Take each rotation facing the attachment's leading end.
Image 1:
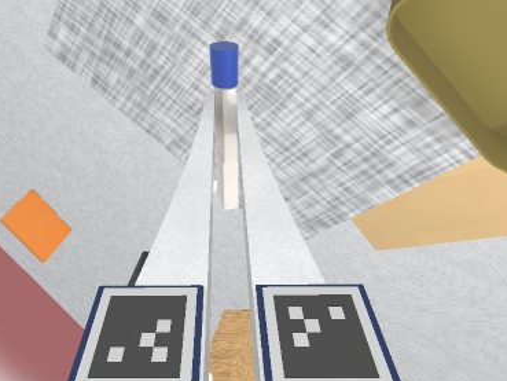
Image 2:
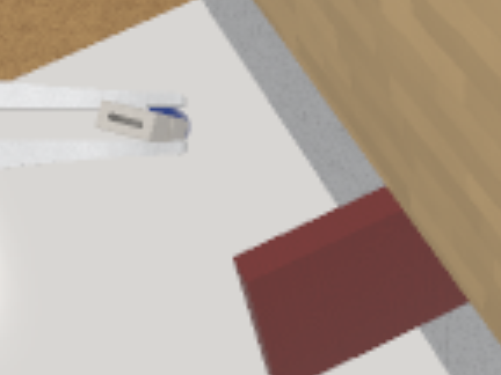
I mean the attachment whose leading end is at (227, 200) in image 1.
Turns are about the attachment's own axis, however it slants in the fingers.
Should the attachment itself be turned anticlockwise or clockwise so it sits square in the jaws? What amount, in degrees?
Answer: Anticlockwise, 15°
